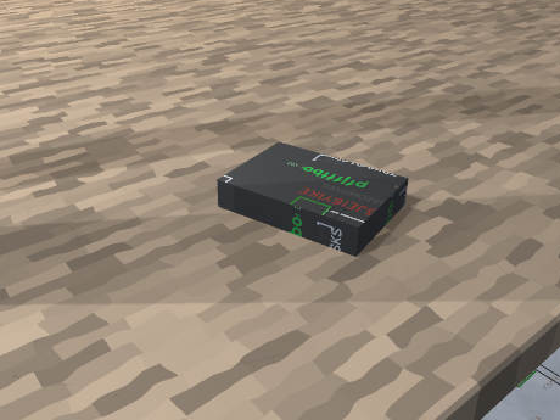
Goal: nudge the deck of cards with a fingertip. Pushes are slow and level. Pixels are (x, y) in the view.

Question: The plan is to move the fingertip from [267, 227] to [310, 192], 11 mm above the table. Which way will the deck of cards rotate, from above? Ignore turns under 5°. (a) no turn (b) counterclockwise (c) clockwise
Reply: a
